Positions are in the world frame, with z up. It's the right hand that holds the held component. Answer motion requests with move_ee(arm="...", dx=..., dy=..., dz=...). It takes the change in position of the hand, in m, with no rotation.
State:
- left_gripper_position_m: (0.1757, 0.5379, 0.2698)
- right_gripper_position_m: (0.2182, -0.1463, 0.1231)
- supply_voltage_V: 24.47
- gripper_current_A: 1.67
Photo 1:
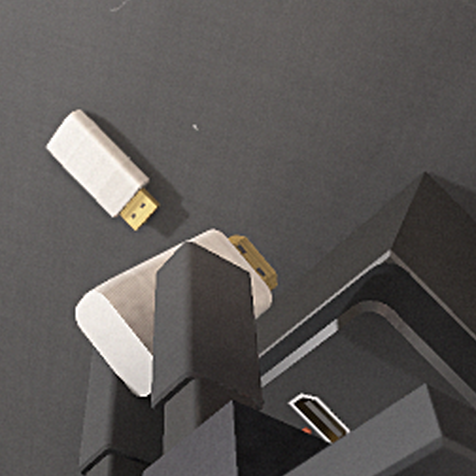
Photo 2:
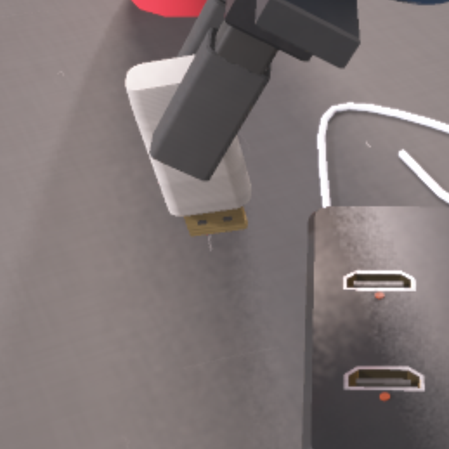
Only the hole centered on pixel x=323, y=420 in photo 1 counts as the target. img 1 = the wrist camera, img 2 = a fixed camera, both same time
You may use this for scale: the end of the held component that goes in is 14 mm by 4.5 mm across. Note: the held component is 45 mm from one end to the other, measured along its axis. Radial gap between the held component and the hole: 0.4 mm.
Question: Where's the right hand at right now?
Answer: (0.2182, -0.1463, 0.1231)
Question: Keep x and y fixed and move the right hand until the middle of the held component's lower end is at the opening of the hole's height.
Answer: move_ee(arm="right", dx=0.0000, dy=0.0000, dz=-0.0015)
